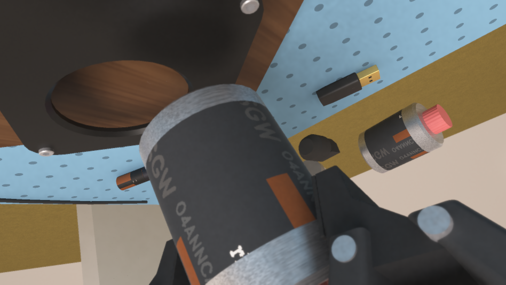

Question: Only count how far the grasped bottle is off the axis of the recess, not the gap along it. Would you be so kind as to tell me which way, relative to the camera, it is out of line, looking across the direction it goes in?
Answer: Toward the camera
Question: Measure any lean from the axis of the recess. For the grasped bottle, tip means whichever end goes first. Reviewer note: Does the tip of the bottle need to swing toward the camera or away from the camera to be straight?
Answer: The tip needs to swing 9° toward the camera.
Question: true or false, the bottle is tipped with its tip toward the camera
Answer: false
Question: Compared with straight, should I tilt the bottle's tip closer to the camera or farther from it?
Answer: Closer to the camera.
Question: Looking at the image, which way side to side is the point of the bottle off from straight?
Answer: Left
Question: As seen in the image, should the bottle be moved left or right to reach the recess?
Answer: Left
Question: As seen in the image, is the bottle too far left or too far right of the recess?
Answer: Too far right
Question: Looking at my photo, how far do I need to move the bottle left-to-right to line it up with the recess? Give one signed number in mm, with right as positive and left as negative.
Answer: -22.1 mm
